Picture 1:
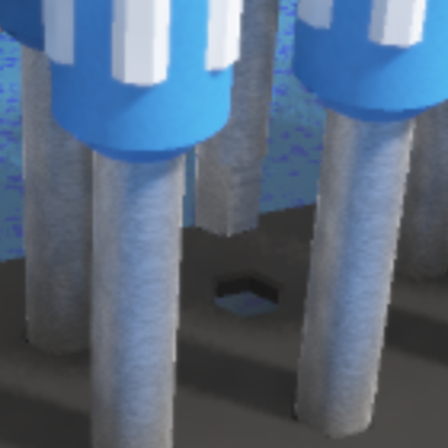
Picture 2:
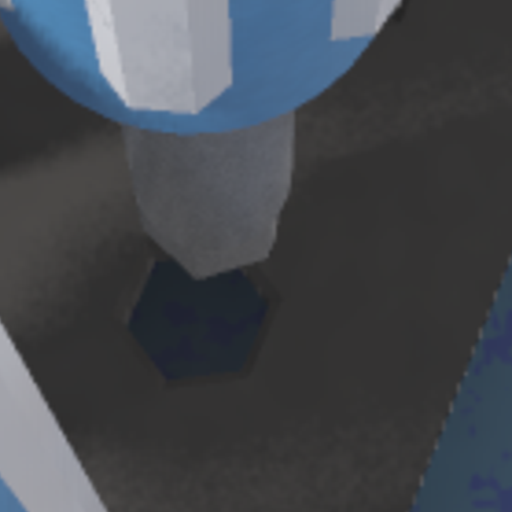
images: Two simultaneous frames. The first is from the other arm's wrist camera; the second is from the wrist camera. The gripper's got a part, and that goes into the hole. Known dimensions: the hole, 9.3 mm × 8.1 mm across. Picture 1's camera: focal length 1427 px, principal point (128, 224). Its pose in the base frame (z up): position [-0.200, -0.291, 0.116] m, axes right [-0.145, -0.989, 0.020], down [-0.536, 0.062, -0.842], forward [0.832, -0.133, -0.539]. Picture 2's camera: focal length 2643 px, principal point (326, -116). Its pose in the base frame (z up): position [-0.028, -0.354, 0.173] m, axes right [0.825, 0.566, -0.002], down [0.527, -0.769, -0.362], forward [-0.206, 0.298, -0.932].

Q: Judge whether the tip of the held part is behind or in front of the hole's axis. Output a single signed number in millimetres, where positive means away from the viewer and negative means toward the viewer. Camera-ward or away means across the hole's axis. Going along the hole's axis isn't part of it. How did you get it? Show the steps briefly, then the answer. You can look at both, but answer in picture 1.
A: Picture 1: leading end at (224, 221), hole at (246, 292)
Picture 2: leading end at (214, 208), hole at (196, 309)
Let g be the gap along the axis, d the offset away from picture 1's camera, and s the offset to the right in picture 1
s ≈ -3.5 mm
In picture 1 it looks 8.4 mm out along the axis: 0.82 g + 0.57 d + 0.01 s = 8.4
In picture 2 it looks 5.4 mm out along the axis: 0.22 g - 0.86 d - 0.46 s = 5.4
Solving: g = 11.3 mm, d = -1.5 mm
Answer: -1.5
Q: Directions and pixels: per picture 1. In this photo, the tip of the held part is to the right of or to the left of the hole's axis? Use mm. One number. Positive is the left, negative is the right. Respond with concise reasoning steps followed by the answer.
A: Leading end at (224, 221), hole at (246, 292)
Gap along the axis ≈ 11.5 mm
Pushed straight in, it lands at (219, 297)
Its miss has a component of 27.3 px to the left
Scale that way ≈ 7.87 px/mm
Offset = 27.3 / 7.87 = 3.5 mm
Answer: 3.5
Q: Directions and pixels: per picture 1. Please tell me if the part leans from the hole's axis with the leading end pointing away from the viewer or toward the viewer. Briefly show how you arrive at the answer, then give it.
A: If it were straight, the part would be seen about 58° from end-on
It's seen about 60° from end-on
Its rear end leans 60 - 58 = 2° away from the viewer, so its leading end points toward the viewer
Answer: Toward
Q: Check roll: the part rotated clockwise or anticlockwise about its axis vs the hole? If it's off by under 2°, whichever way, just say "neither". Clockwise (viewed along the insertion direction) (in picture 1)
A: Anticlockwise
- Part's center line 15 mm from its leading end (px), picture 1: (232, 110)
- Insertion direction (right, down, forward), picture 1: [-0.02, 0.84, 0.54]
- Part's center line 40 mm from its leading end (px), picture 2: (200, 21)
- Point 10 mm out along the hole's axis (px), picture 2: (187, 272)
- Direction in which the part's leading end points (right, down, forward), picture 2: [-0.02, 0.32, 0.95]
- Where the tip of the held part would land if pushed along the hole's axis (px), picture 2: (222, 254)
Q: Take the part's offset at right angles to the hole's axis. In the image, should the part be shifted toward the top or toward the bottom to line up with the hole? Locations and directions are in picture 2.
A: Toward the bottom
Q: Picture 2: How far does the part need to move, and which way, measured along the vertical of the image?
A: 3.5 mm toward the bottom
